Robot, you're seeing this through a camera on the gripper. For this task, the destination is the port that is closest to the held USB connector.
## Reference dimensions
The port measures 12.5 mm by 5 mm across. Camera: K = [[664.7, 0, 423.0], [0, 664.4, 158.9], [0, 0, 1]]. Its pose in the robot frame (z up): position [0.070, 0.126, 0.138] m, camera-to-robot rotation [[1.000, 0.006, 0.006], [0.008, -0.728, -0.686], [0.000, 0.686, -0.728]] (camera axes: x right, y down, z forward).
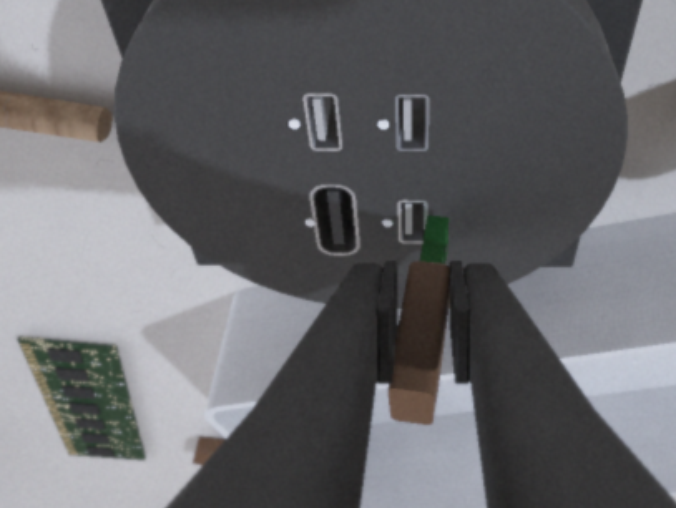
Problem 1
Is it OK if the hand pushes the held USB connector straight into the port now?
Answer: No. Swing the held USB connector's tail end 8° right and 5° towards the camera, pivoting on its tip. Shift the held USB connector 5.3 mm left. Then slide it straight in.
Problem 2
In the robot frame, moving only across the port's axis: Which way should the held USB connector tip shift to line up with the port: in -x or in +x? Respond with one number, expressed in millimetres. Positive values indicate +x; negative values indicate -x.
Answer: -5.3
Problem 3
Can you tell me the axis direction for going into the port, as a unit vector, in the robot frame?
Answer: [0.00, 0.00, -1.00]
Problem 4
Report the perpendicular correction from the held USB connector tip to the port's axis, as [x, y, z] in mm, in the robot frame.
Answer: [-5.3, 0.1, 0.0]
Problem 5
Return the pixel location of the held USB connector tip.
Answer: (437, 232)
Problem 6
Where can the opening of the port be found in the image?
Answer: (412, 222)
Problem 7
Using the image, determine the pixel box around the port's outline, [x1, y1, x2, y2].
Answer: [400, 202, 424, 241]
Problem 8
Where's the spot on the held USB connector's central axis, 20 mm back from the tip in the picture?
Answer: (424, 318)
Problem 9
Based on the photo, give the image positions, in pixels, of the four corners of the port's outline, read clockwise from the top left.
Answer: (400, 202), (424, 202), (424, 241), (401, 241)
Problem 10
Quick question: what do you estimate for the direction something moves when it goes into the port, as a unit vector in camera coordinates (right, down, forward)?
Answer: [0.00, -0.69, 0.73]
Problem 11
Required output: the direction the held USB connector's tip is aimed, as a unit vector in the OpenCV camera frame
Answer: [0.14, -0.74, 0.66]
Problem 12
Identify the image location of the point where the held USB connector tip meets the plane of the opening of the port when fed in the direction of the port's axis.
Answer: (437, 222)
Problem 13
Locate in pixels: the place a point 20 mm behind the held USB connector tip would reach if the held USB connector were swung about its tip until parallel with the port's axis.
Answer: (439, 314)
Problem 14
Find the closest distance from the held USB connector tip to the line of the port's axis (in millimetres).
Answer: 5.3
